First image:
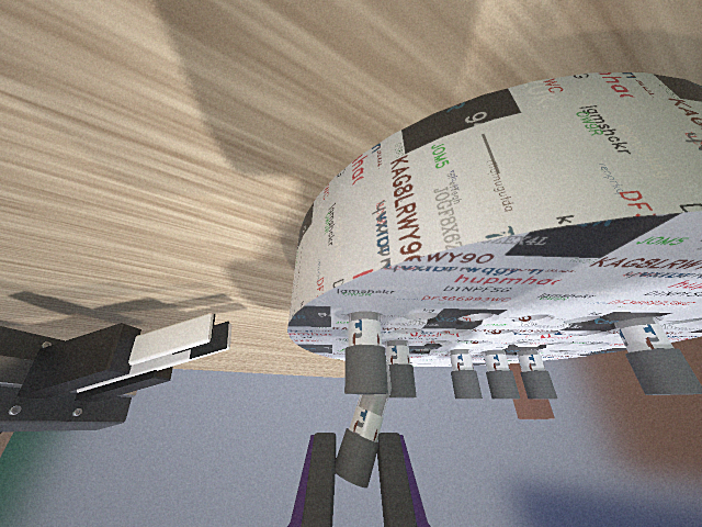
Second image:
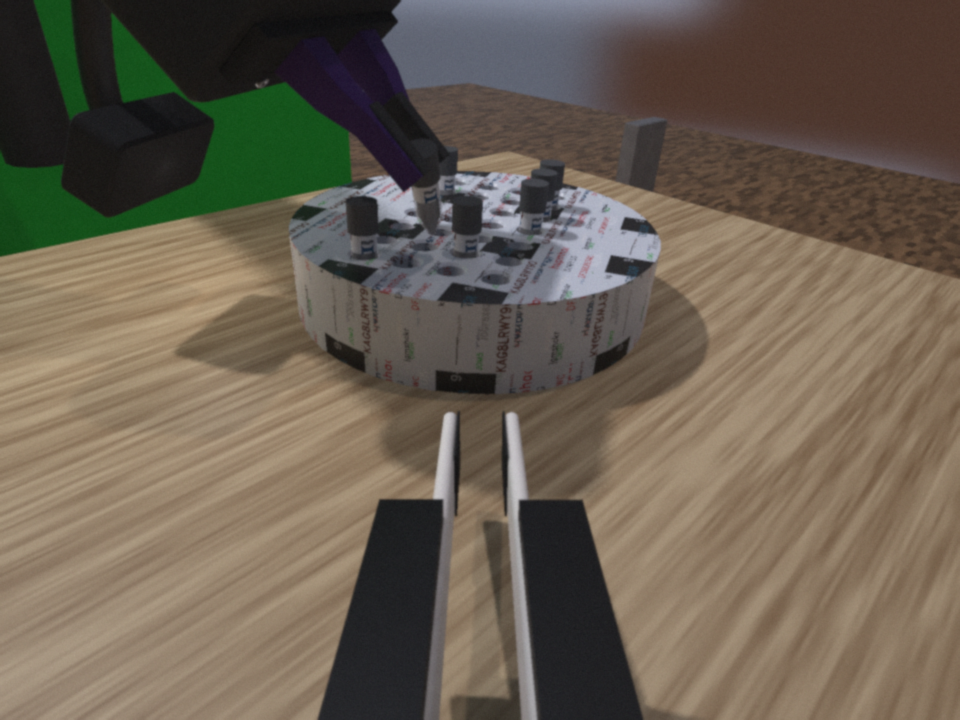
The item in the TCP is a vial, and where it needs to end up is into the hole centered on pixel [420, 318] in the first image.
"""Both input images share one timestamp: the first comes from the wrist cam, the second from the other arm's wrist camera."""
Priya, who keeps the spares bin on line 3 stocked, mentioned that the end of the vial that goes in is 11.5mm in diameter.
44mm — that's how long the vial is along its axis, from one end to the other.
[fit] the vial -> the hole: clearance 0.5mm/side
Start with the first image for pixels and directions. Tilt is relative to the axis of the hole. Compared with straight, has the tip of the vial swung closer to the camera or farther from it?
farther

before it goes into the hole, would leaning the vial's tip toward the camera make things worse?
no

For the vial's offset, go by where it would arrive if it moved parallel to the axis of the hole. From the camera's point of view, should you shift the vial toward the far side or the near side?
The near side

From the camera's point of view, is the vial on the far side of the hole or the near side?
The far side

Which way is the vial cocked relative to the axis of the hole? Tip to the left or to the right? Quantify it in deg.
21° right

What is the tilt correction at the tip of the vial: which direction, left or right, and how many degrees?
Left, 21°
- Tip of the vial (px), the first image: (385, 359)
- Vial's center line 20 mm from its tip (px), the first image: (370, 408)
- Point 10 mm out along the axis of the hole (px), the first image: (424, 347)
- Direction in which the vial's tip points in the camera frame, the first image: [0.36, -0.81, 0.46]
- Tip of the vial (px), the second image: (432, 233)
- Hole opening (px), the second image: (384, 238)
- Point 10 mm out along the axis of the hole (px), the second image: (383, 218)
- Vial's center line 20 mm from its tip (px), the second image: (426, 197)
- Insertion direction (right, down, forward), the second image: [-0.05, 0.85, 0.53]
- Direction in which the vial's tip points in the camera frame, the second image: [0.05, 0.61, 0.79]
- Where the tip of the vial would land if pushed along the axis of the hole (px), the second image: (432, 254)
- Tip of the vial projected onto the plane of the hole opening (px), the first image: (384, 336)

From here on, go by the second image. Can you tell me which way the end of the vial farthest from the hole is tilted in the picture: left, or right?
Left

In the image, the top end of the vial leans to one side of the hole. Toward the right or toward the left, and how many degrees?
Toward the left, 8°
